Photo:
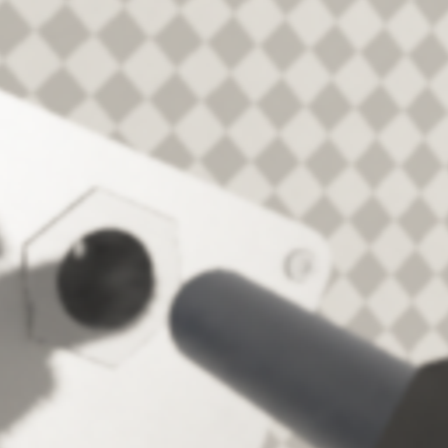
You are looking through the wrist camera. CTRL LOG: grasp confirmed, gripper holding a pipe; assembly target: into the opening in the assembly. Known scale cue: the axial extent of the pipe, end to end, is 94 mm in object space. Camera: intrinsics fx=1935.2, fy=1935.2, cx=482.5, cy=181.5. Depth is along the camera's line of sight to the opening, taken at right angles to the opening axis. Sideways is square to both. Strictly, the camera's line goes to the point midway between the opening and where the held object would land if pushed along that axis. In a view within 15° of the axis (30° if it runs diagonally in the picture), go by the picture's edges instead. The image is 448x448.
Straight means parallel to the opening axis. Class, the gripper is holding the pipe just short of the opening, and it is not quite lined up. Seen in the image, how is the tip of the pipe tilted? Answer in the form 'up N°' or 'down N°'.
up 4.3°
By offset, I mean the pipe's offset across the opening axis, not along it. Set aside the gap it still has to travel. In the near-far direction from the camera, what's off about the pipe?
It's too far from the camera.
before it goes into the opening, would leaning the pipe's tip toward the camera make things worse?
no
